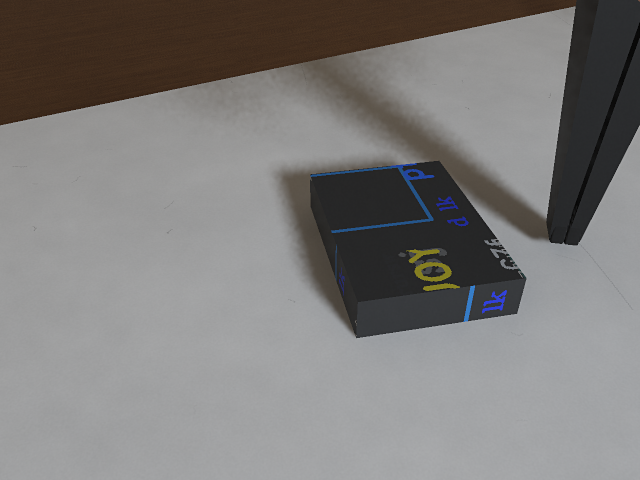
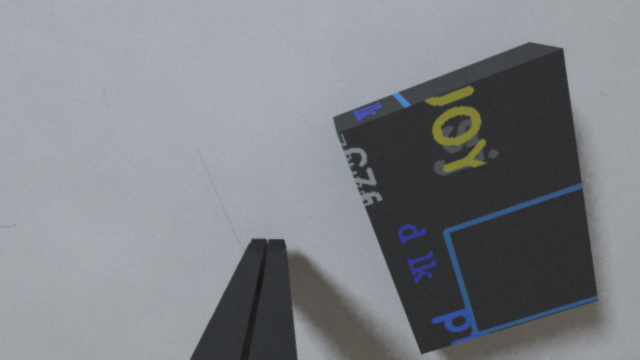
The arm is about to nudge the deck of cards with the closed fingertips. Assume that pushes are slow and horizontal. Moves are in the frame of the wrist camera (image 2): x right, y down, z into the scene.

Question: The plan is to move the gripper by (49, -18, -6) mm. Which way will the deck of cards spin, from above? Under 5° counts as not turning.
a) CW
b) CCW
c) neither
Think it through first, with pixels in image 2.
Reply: The push goes from (268, 255) to (425, 200).
In image 2, it goes mostly right.
The center of mass is at (470, 212). Projected to the push's height, it's at (466, 206).
The push's line passes above the center of mass.
Pushing right, above the center of mass, turns it clockwise.
Answer: a
